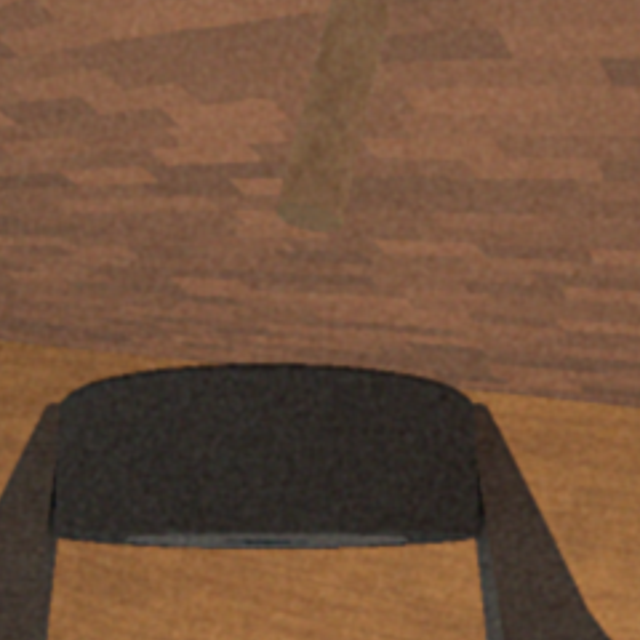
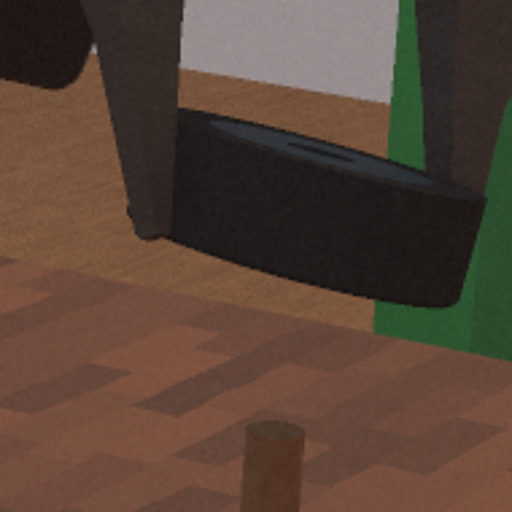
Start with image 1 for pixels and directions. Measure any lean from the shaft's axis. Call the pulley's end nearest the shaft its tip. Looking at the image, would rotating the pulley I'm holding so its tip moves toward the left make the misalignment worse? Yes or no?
Yes

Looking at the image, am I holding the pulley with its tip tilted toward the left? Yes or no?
Yes

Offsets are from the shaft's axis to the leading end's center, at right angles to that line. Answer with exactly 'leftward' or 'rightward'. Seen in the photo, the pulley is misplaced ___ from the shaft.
rightward

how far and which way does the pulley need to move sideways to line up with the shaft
0.6 mm left
